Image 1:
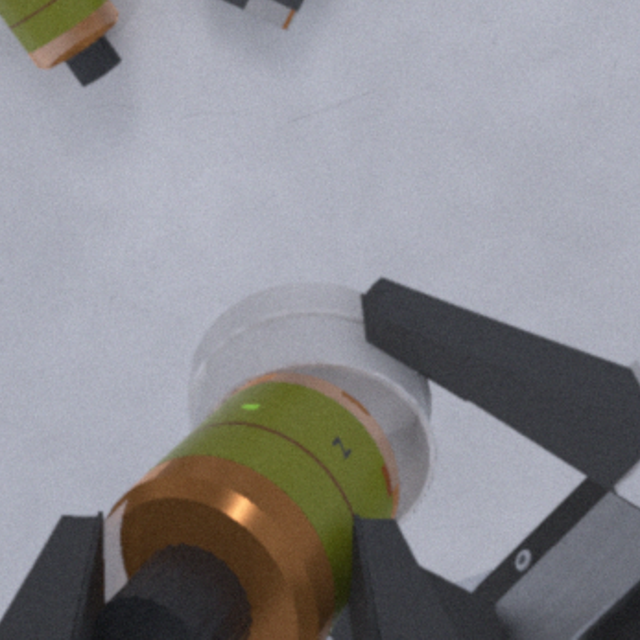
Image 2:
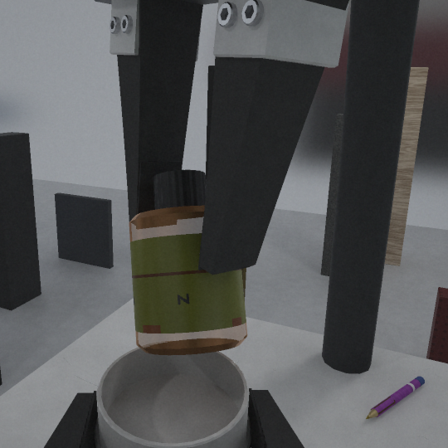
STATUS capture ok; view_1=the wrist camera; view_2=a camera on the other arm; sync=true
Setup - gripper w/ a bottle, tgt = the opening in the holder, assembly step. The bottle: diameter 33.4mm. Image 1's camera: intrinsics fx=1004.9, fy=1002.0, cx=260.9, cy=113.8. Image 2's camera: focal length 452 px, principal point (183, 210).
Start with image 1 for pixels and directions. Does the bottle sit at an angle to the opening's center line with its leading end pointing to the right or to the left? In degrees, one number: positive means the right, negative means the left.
+24

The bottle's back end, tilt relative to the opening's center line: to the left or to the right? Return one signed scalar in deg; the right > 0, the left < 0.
-24
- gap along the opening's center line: 9.1 mm
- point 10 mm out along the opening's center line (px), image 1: (318, 504)
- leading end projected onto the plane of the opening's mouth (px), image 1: (304, 426)
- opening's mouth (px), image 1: (314, 464)

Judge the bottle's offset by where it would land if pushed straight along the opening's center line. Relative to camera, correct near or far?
Far

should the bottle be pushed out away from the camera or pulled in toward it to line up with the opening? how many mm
pushed out away from the camera, 8.4 mm
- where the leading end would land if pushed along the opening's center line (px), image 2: (192, 371)
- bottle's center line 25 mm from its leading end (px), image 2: (185, 262)
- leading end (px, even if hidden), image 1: (307, 462)
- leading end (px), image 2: (192, 345)
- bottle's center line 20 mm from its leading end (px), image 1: (258, 523)
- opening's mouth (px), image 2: (173, 385)
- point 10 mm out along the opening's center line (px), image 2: (173, 356)

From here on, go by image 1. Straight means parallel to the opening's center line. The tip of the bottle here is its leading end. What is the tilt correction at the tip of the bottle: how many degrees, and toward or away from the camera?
15° toward the camera

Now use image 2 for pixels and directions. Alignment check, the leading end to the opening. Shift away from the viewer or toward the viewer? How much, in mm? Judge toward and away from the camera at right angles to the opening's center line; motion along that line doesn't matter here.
toward, 6.4 mm

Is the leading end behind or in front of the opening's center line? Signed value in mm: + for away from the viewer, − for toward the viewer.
+6.4
